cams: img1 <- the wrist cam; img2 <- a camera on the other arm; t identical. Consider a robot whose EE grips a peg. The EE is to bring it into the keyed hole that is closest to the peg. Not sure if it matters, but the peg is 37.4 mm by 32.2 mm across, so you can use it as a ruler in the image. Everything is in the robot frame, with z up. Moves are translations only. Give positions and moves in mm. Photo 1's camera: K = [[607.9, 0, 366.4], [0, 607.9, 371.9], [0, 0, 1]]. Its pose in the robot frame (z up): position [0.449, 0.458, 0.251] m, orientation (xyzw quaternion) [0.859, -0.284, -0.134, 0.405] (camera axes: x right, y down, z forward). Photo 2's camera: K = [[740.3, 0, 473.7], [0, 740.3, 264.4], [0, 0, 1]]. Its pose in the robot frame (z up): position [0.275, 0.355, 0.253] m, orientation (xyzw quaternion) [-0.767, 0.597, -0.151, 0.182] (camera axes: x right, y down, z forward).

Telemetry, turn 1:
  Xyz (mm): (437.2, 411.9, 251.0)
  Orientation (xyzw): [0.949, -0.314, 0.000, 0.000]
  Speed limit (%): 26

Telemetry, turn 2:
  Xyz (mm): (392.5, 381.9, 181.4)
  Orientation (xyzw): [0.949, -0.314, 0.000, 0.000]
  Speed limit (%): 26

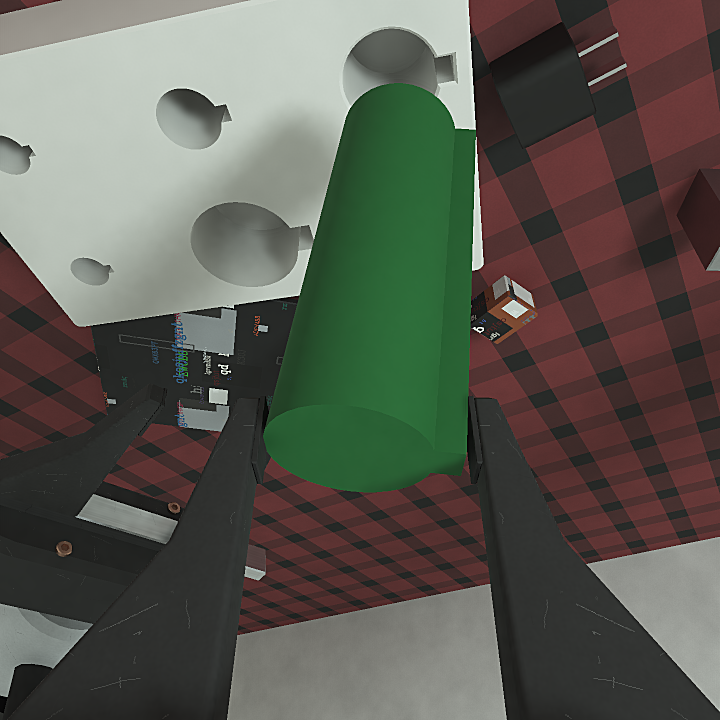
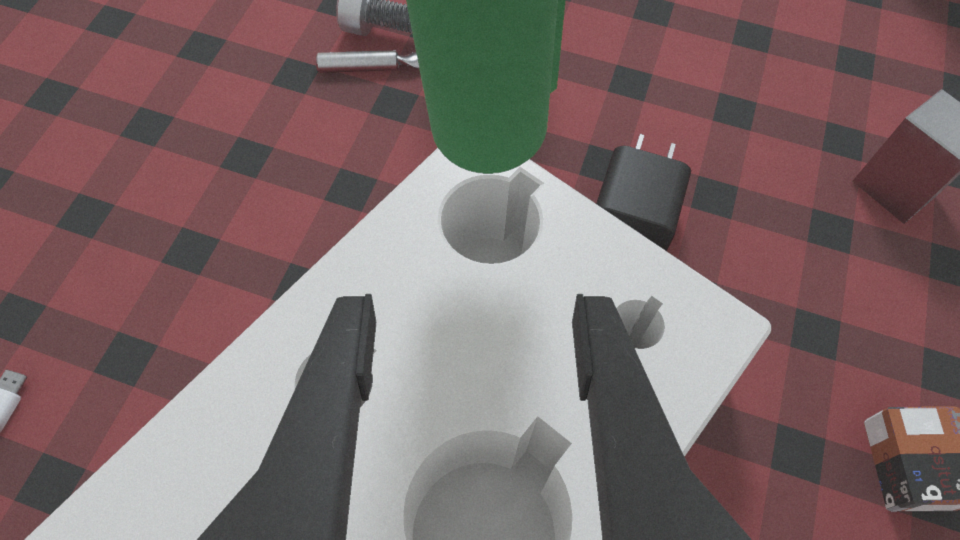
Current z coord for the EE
181.4 mm
